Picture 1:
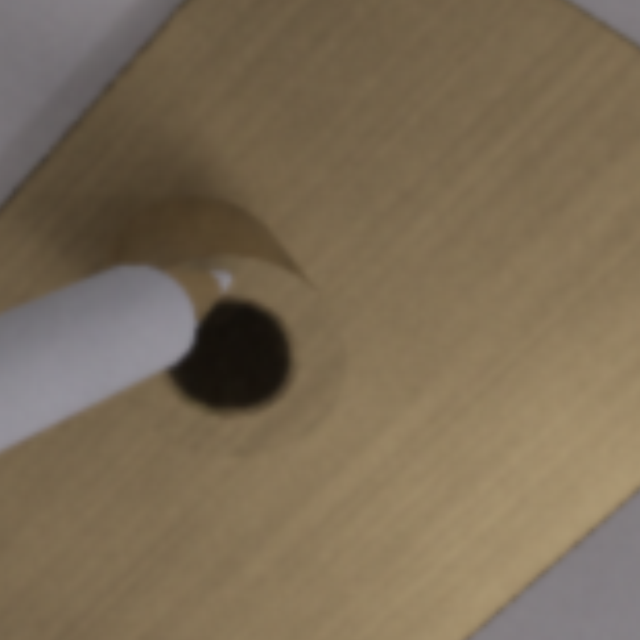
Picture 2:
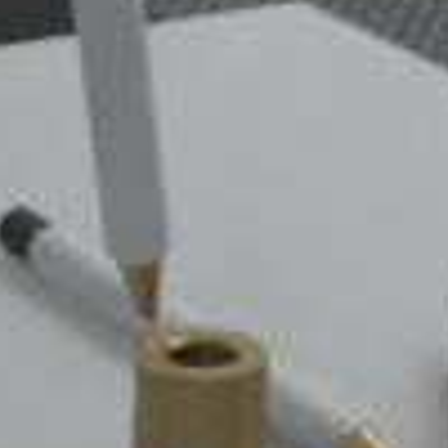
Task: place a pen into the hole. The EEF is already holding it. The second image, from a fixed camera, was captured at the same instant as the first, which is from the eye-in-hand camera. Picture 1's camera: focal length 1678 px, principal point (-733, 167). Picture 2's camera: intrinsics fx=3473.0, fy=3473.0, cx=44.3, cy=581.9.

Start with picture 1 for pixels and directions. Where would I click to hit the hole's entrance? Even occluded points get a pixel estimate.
(227, 356)
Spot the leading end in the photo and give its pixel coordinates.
(226, 277)
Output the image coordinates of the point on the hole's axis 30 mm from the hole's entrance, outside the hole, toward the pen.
(263, 444)
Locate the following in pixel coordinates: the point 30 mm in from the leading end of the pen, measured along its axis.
(67, 349)
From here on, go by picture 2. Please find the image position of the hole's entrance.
(201, 352)
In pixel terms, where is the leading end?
(150, 335)
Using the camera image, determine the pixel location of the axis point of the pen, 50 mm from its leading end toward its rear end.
(114, 56)
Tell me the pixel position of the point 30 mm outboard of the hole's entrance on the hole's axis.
(207, 139)
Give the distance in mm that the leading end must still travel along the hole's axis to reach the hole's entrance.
1.5 mm
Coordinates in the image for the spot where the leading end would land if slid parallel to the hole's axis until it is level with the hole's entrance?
(149, 345)
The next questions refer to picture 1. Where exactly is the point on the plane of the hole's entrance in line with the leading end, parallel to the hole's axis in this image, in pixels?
(225, 274)
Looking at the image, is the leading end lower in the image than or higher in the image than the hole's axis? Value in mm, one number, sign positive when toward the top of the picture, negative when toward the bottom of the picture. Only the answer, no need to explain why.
+7.3
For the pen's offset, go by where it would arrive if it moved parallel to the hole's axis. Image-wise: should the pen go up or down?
Down
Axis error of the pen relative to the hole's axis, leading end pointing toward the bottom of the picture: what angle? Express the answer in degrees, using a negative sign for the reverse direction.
-4
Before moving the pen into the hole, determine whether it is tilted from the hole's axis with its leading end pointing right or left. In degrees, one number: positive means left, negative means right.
-25
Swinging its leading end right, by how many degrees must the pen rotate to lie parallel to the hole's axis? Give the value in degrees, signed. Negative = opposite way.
-25
